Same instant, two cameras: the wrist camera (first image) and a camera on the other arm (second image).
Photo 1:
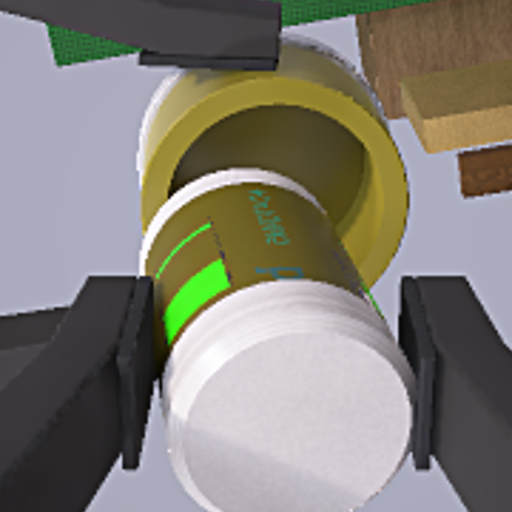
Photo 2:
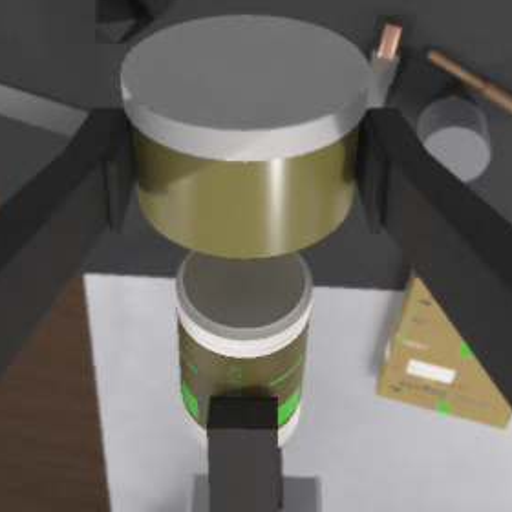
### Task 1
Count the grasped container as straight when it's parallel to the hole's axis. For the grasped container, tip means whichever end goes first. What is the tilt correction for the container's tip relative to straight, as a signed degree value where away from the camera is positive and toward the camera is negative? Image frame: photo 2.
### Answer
+6°

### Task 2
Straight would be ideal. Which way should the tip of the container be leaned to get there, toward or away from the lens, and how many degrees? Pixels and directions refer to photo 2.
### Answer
Away from the lens, 6°

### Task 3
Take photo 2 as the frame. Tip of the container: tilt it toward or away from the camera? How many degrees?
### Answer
Away, 6°

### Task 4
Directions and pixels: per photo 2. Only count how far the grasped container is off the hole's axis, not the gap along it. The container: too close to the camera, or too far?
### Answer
Too close
